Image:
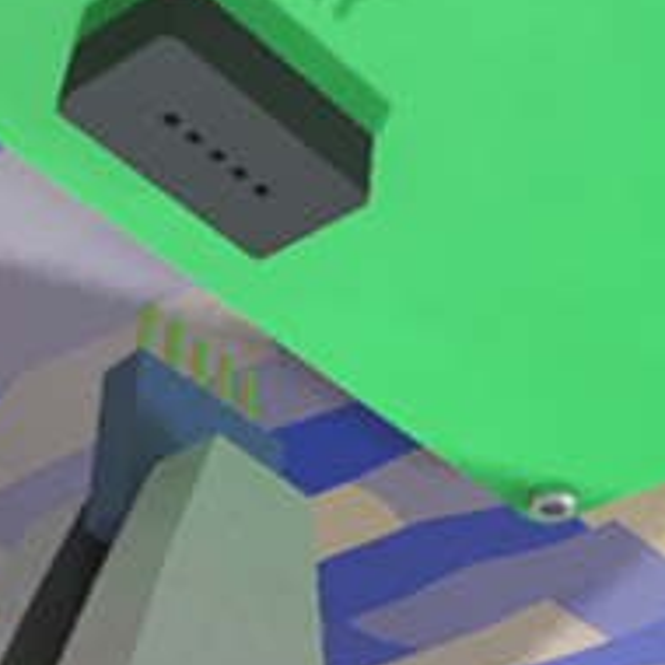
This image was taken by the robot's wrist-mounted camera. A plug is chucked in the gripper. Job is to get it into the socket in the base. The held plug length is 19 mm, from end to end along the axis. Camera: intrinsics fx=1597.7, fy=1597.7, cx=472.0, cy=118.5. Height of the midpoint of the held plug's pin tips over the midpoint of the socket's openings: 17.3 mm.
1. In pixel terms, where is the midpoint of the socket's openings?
[216, 156]
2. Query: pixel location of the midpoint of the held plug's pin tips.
[199, 341]
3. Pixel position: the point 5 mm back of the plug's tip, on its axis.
[196, 394]
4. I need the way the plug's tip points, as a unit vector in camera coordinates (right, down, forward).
[-0.09, -0.63, 0.77]
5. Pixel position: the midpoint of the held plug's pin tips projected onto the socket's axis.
[184, 332]
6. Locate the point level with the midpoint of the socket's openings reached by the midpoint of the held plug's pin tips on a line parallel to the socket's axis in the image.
[230, 164]
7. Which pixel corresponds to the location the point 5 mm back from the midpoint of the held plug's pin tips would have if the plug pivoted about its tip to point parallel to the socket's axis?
[189, 399]
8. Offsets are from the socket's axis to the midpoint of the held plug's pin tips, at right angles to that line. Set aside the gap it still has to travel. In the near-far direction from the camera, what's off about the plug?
It's too far from the camera.
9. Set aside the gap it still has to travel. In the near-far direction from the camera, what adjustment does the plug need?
Move it nearer the camera.
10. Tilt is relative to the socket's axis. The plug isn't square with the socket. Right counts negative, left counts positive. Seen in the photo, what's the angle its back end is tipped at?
-5°
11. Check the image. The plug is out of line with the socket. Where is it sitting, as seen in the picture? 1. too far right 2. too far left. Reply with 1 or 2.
1
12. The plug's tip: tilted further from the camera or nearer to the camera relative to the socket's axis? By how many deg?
Further, 7°
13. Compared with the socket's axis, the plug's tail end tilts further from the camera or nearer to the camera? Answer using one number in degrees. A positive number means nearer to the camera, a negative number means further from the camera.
7
